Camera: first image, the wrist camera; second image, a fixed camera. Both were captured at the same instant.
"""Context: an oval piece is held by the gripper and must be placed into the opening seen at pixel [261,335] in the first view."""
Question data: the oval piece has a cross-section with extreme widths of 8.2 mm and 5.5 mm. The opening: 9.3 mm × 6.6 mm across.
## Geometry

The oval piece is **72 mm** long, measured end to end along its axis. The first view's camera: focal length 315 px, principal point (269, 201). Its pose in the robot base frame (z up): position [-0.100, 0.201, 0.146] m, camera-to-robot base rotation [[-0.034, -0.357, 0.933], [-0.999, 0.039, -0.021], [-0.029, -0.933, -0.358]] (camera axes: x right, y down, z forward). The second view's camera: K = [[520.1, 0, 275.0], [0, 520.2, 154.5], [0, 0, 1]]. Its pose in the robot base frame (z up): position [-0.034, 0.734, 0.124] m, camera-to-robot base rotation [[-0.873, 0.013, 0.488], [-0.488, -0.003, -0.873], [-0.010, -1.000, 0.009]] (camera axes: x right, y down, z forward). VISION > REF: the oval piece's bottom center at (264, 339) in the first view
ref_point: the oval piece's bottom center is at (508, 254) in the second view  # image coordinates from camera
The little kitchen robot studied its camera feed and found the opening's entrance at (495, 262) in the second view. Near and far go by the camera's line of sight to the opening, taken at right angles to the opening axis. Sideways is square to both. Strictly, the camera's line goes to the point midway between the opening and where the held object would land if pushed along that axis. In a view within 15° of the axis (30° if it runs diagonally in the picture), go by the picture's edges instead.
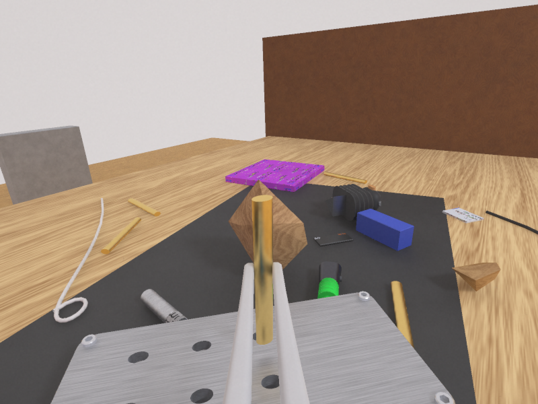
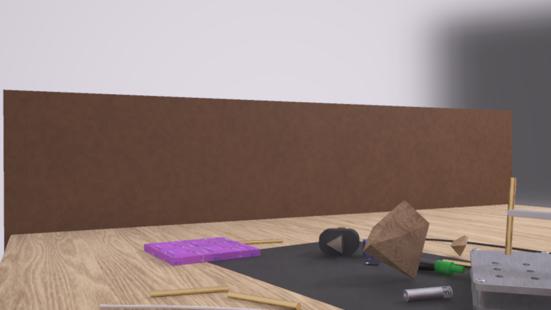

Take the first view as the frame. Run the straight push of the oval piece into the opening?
Not yet. Tilt the oval piece's upper end 4° away from the camera, pivoting on its bottom. Turn it 12° clockwise, as seen from its upper end. Shift the oval piece 1.7 mm left and 11.2 mm away from the camera. Then guide it straight in.

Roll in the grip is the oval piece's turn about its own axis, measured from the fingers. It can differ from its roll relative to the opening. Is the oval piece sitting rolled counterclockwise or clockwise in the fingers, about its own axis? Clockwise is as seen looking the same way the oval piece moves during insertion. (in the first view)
counterclockwise

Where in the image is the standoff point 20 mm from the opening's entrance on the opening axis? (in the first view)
(259, 303)

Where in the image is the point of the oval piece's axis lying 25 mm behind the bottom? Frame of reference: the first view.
(264, 297)

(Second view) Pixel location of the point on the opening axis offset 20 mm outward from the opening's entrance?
(494, 241)

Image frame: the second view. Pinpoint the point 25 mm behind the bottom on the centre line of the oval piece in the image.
(509, 227)

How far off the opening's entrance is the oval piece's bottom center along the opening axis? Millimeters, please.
8.4 mm

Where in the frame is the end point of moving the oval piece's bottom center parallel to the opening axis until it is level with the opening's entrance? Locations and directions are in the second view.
(508, 263)

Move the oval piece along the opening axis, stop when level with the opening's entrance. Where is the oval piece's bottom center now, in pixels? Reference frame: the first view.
(265, 353)
